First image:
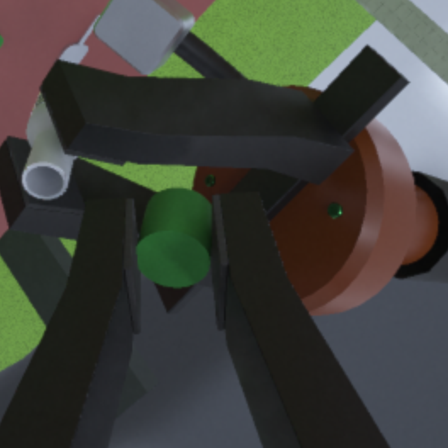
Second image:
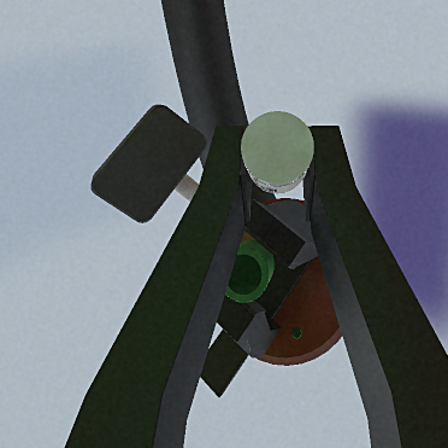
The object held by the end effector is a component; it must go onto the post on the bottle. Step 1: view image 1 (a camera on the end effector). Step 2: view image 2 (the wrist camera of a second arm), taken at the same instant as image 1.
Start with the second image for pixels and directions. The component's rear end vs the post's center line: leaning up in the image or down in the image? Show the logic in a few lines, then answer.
Leading end at [243, 274]
10 mm back along its center line: [248, 267]
If it were straight, that would be at [245, 271]
The difference has a component of 3.9 px up in the image
At about 3.28 px/mm, that's 3.9 / 3.28 = 1.2 mm
Its rear end leans asin(1.2 / 10) = 7° that way, so its leading end points down in the image
So: up

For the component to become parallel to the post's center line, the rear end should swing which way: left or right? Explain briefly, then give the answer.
Leading end at [243, 274]
10 mm back along its center line: [248, 267]
If it were straight, that would be at [245, 271]
The difference has a component of 2.9 px right
At about 2.97 px/mm, that's 2.9 / 2.97 = 1.0 mm
Its rear end leans asin(1.0 / 10) = 6° that way, so its leading end points left
So: left

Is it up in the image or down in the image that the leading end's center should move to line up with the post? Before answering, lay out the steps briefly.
Leading end at [243, 274], post at [277, 174]
Gap along the axis ≈ 1.3 mm
Pushed straight on, it lands at [243, 274]
Its miss has a component of 100.5 px down in the image
Scale that way ≈ 3.28 px/mm
Offset = 100.5 / 3.28 = 30.6 mm
So: up

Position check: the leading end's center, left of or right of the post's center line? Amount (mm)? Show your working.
Leading end at [243, 274], post at [277, 174]
Gap along the axis ≈ 1.3 mm
Pushed straight on, it lands at [243, 274]
Its miss has a component of 32.6 px left
Scale that way ≈ 3.09 px/mm
Offset = 32.6 / 3.09 = 10.6 mm
So: left, 10.6 mm

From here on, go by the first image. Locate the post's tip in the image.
[44, 181]

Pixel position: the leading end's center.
[180, 214]

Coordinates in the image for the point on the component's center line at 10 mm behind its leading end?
[175, 243]

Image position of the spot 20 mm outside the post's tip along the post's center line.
[26, 240]

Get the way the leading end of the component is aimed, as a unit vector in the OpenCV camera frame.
[0.13, -0.50, 0.85]

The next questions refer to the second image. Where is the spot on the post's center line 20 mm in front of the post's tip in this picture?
[277, 181]

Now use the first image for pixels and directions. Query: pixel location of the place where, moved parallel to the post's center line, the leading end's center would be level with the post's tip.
[179, 210]

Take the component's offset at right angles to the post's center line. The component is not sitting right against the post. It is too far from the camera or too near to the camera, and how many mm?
Too far from the camera, by 4.7 mm.

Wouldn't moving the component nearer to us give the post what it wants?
Yes
